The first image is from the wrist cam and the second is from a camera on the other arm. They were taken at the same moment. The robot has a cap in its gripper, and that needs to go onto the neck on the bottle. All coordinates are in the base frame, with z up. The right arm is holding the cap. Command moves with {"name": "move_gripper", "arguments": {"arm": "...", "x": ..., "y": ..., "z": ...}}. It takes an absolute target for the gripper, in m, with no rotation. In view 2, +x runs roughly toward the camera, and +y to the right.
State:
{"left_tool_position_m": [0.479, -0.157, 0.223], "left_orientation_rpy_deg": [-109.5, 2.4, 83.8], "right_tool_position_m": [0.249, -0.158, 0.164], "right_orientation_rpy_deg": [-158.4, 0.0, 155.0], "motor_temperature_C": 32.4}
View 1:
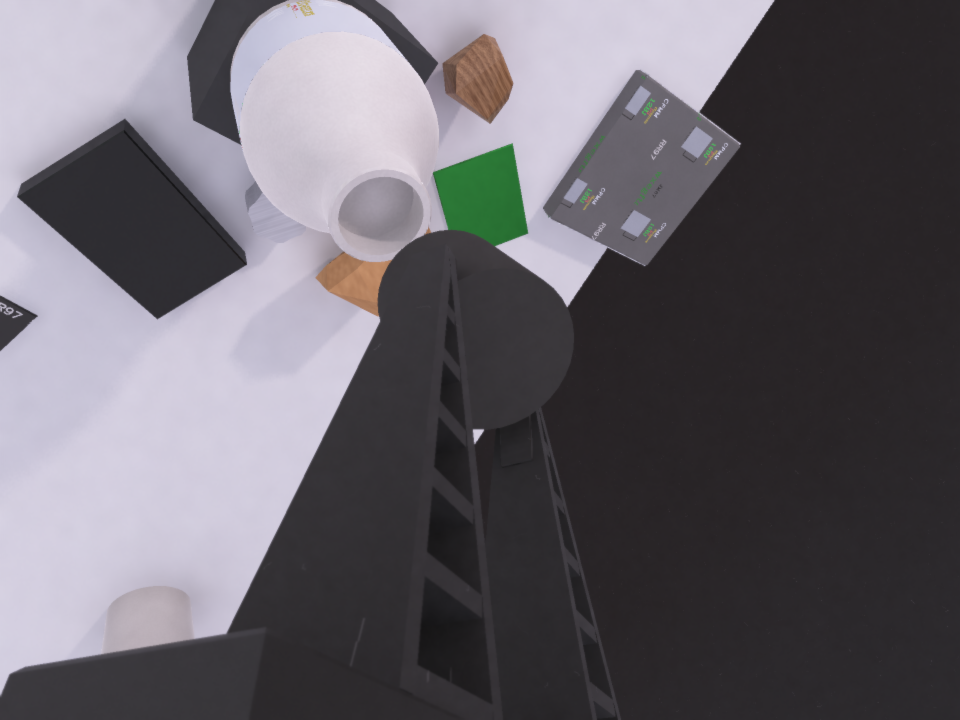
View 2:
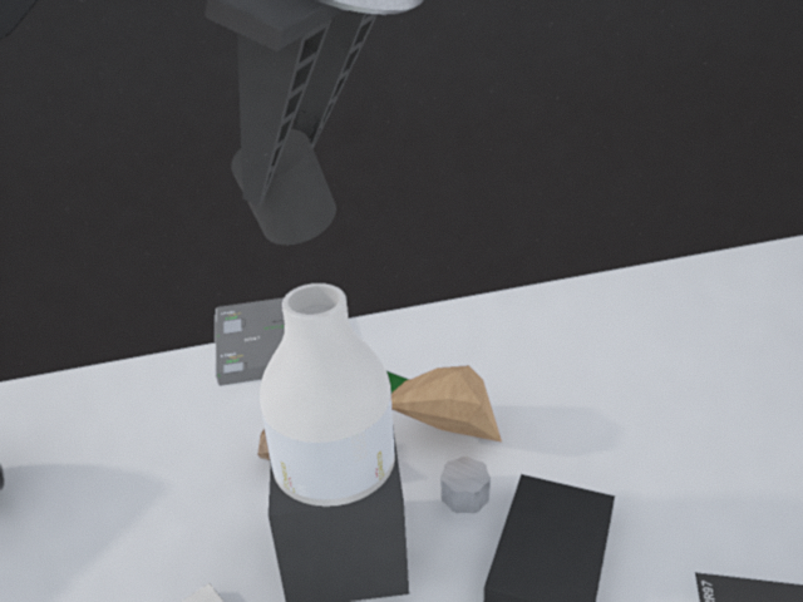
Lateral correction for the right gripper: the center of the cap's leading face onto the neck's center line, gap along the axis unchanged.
{"name": "move_gripper", "arguments": {"arm": "right", "x": 0.255, "y": -0.156, "z": 0.164}}
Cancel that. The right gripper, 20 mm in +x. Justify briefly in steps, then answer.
Now at [0.249, -0.158, 0.164]
Move by [0.020, 0.000, 0.000]
x: 0.249 + 0.020 = 0.269
y: -0.158 + 0.000 = -0.158
z: 0.164 + 0.000 = 0.164
=> {"name": "move_gripper", "arguments": {"arm": "right", "x": 0.269, "y": -0.158, "z": 0.164}}
